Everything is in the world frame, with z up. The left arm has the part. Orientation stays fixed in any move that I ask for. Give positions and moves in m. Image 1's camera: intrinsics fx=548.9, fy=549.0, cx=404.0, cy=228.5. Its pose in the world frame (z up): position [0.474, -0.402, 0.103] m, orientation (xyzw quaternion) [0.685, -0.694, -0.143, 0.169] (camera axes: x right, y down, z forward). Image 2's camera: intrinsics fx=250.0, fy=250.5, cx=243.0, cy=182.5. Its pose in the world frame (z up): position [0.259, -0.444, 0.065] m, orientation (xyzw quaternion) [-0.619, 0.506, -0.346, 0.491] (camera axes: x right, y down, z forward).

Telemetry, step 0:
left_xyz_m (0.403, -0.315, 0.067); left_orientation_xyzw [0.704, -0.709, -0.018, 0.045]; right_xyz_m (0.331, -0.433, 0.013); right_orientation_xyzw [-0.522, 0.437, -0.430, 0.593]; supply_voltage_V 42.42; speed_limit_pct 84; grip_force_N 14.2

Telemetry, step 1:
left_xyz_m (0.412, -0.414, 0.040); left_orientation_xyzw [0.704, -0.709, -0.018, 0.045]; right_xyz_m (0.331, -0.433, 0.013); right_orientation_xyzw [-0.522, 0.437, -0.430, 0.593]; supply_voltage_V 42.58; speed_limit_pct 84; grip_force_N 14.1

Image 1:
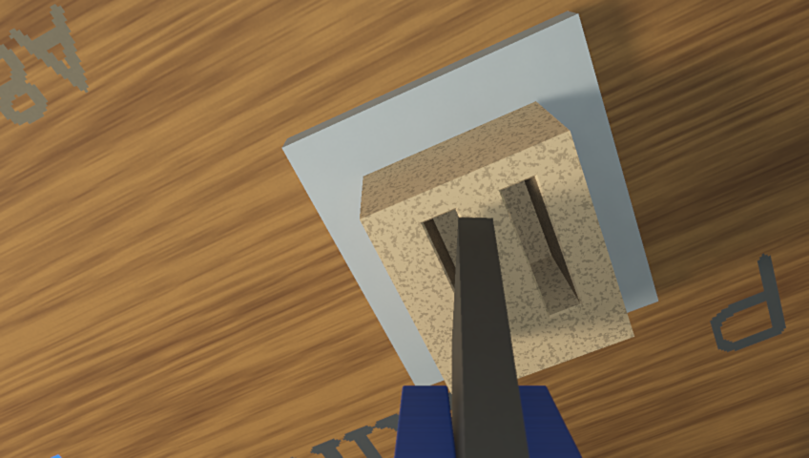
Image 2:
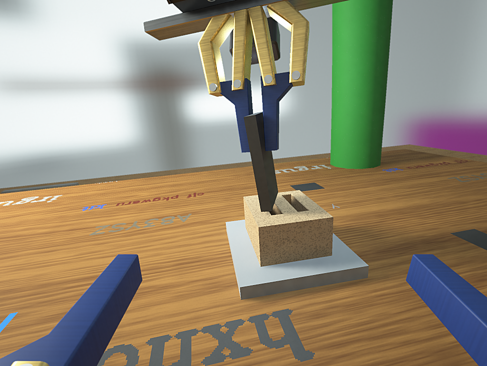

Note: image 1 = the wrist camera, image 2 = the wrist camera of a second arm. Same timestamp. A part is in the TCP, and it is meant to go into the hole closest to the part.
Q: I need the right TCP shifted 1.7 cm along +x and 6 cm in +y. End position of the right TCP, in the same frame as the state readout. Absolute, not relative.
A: (0.348, -0.373, 0.013)
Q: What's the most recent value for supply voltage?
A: 42.58 V
